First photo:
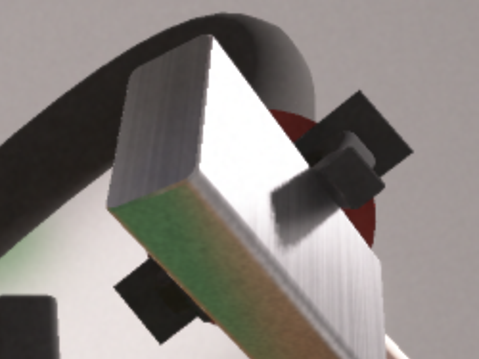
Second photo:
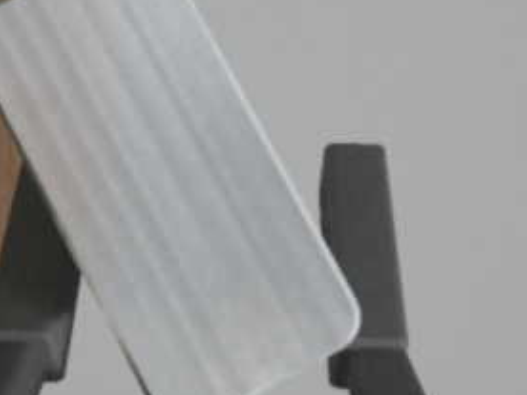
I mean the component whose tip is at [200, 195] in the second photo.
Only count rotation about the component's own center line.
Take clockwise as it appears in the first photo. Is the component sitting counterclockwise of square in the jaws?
No
